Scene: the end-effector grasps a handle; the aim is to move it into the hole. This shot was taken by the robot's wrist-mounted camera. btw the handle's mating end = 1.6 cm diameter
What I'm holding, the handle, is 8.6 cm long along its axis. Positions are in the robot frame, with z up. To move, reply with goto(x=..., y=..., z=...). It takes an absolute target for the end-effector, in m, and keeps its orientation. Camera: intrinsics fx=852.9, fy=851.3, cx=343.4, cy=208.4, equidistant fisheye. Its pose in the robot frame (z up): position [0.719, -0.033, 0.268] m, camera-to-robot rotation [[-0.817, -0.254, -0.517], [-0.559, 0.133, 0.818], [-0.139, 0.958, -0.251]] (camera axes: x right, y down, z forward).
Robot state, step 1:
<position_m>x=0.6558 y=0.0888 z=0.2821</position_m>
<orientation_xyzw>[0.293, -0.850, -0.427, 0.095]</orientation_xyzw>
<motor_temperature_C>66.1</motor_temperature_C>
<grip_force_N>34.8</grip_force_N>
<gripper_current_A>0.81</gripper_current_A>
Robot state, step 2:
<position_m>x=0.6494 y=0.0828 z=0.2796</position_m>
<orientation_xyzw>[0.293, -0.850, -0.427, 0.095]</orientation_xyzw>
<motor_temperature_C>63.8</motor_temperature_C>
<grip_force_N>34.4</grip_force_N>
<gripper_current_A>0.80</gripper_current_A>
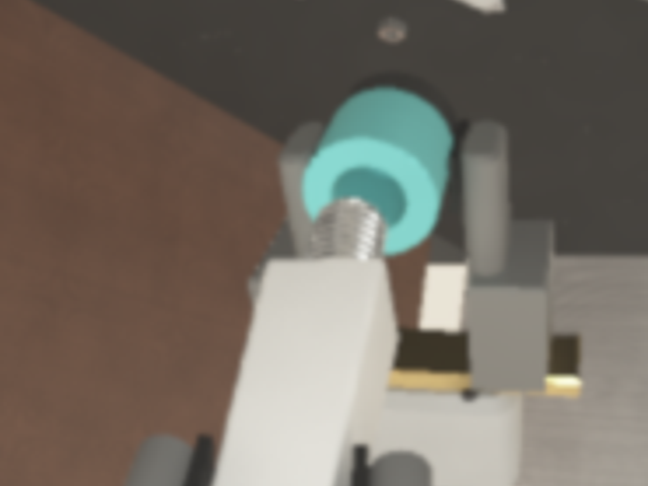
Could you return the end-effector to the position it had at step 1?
goto(x=0.6558, y=0.0888, z=0.2821)

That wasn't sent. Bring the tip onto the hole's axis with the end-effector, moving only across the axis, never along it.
goto(x=0.6484, y=0.0819, z=0.2797)

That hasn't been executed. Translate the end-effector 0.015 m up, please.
goto(x=0.6494, y=0.0828, z=0.2946)
